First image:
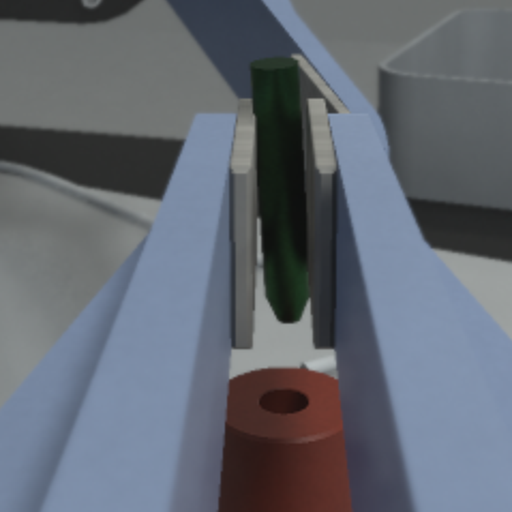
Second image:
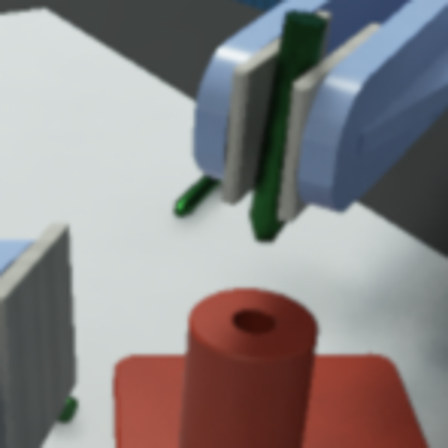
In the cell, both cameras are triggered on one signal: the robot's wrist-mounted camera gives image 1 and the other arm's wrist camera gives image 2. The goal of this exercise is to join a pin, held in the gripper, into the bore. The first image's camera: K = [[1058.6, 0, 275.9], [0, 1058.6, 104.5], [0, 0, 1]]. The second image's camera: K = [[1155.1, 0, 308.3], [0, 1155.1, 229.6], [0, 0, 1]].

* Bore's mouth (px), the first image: [283, 400]
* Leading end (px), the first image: [289, 318]
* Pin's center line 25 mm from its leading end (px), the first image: [276, 101]
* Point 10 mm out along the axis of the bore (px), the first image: [284, 319]
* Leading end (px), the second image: [264, 239]
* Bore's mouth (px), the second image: [254, 320]
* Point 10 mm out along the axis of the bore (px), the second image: [261, 253]
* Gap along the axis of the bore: 11 mm
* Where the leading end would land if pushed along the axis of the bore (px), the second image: [256, 313]
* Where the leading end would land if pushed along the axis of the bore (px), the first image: [288, 408]
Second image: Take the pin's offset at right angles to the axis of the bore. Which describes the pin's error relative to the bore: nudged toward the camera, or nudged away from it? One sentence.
It's nudged away from the camera.
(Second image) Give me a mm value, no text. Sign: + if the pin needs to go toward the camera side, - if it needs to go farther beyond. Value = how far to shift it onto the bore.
2
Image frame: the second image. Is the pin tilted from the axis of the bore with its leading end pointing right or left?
Left
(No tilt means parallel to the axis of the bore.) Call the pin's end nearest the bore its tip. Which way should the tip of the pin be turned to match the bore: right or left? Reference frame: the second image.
Right
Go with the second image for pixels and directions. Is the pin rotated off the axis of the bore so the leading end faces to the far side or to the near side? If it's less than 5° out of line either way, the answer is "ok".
ok
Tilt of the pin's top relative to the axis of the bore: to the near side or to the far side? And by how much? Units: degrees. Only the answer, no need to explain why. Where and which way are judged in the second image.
Far side, 1°
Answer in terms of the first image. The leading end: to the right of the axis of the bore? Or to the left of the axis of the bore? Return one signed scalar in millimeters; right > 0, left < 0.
1
